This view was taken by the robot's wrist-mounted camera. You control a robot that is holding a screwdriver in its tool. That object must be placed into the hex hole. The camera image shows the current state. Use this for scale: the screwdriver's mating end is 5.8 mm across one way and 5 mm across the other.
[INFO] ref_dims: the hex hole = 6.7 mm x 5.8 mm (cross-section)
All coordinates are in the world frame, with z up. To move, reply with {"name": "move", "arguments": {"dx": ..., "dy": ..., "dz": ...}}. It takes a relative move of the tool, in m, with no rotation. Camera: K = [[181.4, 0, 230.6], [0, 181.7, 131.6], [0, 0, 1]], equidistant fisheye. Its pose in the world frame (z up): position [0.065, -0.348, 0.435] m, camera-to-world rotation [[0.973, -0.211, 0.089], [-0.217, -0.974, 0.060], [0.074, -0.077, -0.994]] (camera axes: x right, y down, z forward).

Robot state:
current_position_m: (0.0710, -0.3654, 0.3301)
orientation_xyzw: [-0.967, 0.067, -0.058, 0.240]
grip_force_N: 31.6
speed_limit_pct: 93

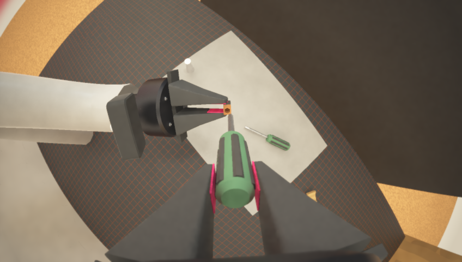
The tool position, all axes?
(0.0710, -0.3654, 0.3301)
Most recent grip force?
31.6 N
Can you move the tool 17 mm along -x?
{"name": "move", "arguments": {"dx": -0.0170, "dy": 0.0000, "dz": 0.0000}}
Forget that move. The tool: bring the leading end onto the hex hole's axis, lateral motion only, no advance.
{"name": "move", "arguments": {"dx": -0.0029, "dy": 0.0027, "dz": 0.0009}}
